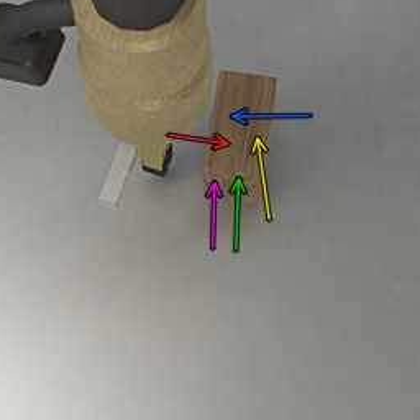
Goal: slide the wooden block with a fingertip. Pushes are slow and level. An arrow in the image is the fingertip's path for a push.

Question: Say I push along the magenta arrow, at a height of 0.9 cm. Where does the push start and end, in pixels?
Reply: From [212, 248] to [214, 182]

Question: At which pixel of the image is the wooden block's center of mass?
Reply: [239, 137]

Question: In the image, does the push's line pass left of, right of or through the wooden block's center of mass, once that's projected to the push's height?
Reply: Left of it

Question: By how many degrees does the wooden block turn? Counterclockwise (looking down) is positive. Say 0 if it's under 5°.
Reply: -12
